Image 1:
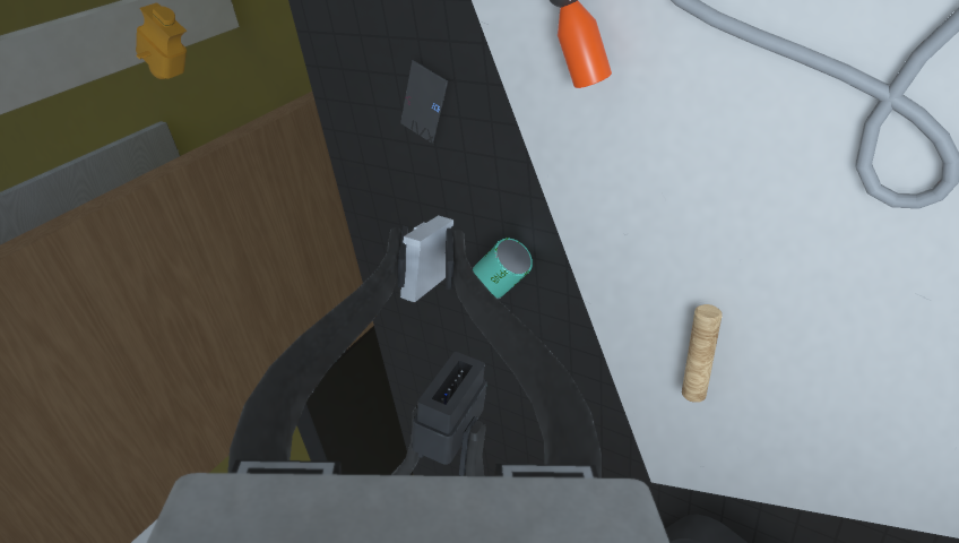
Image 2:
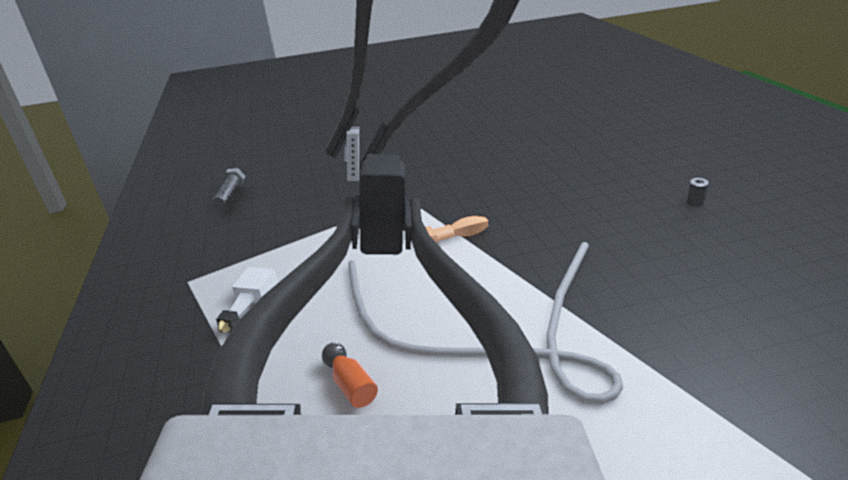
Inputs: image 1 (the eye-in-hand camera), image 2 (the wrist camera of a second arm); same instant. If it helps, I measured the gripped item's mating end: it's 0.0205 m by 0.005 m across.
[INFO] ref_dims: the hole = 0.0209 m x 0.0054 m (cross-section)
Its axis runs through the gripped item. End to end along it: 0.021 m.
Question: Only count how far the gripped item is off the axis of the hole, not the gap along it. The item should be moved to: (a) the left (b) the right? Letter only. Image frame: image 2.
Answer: b
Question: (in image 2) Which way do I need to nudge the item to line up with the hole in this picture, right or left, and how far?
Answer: Right, 13 mm
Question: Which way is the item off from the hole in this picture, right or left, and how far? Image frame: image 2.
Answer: Left, 13 mm
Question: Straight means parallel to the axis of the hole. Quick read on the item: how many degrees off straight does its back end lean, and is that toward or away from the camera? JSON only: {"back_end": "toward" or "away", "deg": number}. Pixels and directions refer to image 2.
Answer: {"back_end": "away", "deg": 11}
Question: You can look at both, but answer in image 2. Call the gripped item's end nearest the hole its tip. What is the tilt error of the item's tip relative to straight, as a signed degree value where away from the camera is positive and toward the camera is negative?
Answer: -11°
